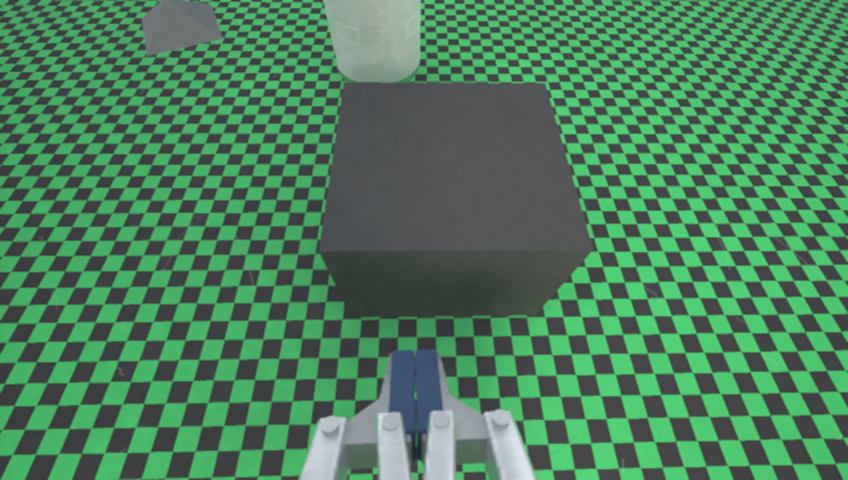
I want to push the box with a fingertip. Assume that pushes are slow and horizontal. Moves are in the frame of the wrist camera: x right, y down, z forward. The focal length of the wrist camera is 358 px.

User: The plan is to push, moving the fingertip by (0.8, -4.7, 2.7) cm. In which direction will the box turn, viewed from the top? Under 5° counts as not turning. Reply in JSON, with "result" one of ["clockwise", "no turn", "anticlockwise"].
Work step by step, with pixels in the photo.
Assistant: The push goes from (414, 363) to (435, 225).
In the photo, it goes mostly up.
The center of mass is at (444, 204). Projected to the push's height, it's at (447, 179).
The push's line passes through the center of mass.
Pushing up, through the center of mass, slides it with almost no turn.
Answer: {"result": "no turn"}
